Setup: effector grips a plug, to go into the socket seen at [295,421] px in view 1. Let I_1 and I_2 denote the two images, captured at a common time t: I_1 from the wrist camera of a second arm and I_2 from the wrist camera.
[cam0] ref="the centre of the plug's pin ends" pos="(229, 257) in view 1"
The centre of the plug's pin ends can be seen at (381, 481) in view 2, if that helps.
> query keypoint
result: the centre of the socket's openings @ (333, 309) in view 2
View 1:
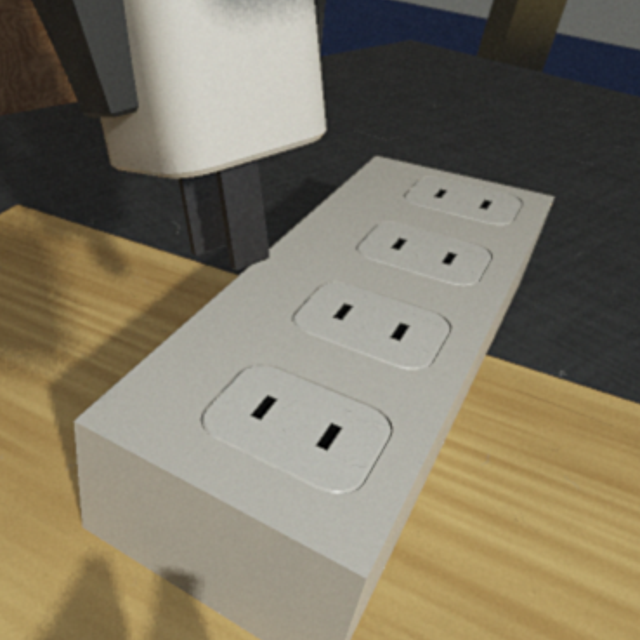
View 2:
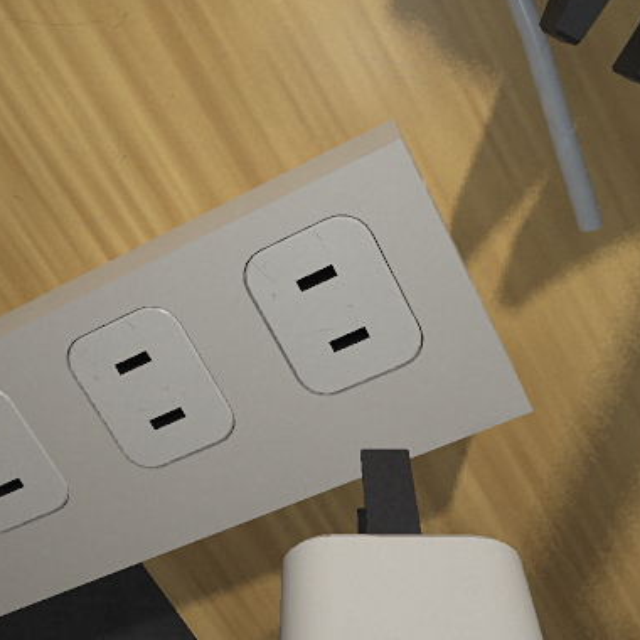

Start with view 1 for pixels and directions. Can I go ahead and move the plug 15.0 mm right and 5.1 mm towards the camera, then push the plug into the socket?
Not yet. Swing the plug's rear end 15° right and 10° towards the camera, pivoting on its tip. Roll it 28° counterclockwise, as seen from its rear end. Then make that move, and slide it straight in.
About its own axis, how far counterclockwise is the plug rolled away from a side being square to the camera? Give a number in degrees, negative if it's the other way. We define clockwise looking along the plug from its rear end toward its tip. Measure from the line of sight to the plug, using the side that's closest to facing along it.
29
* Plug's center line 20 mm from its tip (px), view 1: (209, 132)
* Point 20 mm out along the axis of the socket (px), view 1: (313, 331)
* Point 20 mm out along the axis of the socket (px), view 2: (326, 360)
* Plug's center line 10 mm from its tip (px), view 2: (388, 548)
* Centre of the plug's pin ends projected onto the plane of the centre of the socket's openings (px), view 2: (378, 381)
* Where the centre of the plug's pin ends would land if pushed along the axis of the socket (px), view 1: (216, 390)
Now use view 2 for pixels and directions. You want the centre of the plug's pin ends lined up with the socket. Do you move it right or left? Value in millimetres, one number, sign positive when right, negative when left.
-8.4
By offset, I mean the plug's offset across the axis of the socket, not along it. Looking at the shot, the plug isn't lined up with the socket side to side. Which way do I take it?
Left
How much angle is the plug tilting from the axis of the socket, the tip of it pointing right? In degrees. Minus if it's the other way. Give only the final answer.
-5
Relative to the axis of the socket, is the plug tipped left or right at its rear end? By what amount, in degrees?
5° right
